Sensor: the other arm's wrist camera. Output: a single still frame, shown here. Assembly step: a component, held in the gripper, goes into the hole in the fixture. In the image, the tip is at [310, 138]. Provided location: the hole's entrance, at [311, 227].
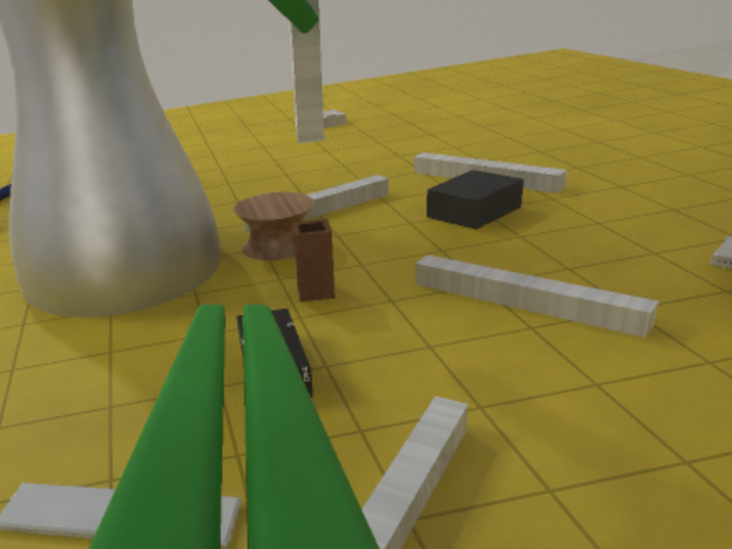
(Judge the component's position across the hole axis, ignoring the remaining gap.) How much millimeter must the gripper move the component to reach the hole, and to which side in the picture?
1.4 mm to the left

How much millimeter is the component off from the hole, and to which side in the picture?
1.4 mm to the right

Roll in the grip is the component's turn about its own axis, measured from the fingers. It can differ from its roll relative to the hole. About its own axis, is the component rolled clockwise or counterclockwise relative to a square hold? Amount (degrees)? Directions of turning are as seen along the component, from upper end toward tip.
Can't tell exactly from this view: somewhere between 21° clockwise and 9° counterclockwise. I'd look again from closer, or from another side.

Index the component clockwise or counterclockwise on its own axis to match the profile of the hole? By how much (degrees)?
Can't tell exactly from this view: probably between 22° clockwise and 9° counterclockwise. I'd look again from closer, or from another side.
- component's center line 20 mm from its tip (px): [307, 77]
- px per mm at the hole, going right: 2.8
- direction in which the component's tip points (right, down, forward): [0.11, 0.84, 0.54]
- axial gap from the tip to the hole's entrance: 32.8 mm
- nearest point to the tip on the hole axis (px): [305, 137]
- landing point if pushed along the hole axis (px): [315, 228]
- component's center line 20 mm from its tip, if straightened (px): [306, 76]
